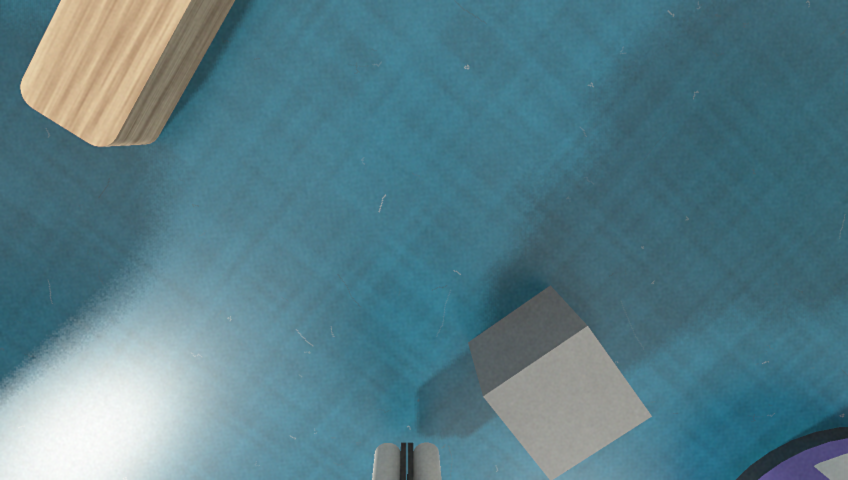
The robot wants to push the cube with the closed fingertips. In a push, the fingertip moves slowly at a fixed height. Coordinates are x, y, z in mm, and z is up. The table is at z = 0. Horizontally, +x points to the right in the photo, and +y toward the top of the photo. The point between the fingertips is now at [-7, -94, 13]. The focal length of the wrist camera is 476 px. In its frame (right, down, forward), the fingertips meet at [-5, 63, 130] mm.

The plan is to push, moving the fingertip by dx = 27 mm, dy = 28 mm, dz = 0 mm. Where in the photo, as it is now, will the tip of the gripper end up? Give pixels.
[507, 377]

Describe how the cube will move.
It slides, and turns clockwise by about 25° (seen from above).
